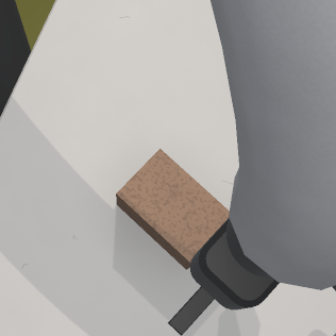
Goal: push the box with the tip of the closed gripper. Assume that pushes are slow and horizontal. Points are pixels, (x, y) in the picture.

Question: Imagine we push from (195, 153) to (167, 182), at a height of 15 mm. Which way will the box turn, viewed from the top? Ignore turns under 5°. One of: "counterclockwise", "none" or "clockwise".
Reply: counterclockwise
